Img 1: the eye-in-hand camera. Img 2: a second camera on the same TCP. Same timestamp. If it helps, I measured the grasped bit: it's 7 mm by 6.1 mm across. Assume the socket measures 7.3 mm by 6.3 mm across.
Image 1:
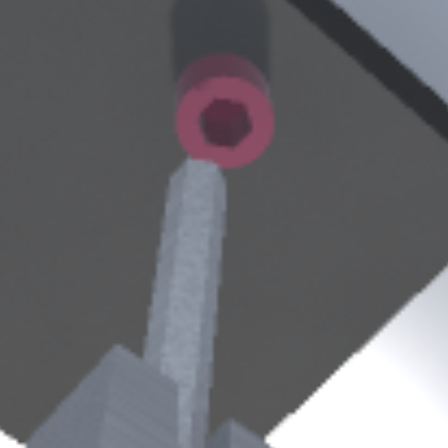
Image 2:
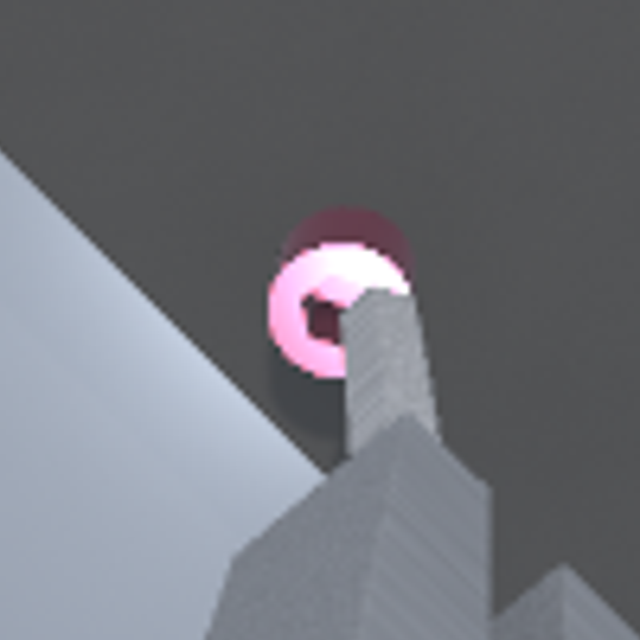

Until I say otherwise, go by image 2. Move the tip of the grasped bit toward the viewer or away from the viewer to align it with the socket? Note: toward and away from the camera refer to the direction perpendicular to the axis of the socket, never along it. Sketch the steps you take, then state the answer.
Image 2: tip at (381, 322), socket at (340, 312)
Image 1: tip at (198, 180), socket at (224, 123)
Let g be the gap along the axis, d the offset away from image 2's camera, and s the offset to the right in image 2
s ≈ 3.5 mm
In image 2 it looks 0.3 mm out along the axis: 0.43 g + 0.9 d - 0.02 s = 0.3
In image 1 it looks 6.5 mm out along the axis: 0.38 g - 0.92 d - 0.1 s = 6.5
Solving: g = 8.8 mm, d = -3.8 mm
Answer: Away
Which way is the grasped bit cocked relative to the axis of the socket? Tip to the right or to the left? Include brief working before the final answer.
Tip at (381, 322)
10 mm back along its center line: (386, 368)
If it were straight, that would be at (374, 379)
The difference has a component of 10.8 px to the right
At about 13.0 px/mm, that's 10.8 / 13.0 = 0.8 mm
Its rear end leans asin(0.8 / 10) = 5° that way, so its tip points to the left
Answer: Left
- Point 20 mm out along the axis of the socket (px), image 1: (231, 189)
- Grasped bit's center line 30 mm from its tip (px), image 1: (182, 320)
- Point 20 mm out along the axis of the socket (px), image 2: (322, 424)
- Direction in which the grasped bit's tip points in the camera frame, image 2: [-0.10, -0.15, 0.98]
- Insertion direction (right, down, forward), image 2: [-0.01, -0.24, 0.97]
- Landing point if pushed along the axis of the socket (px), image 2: (386, 276)
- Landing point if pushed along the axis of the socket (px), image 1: (197, 151)
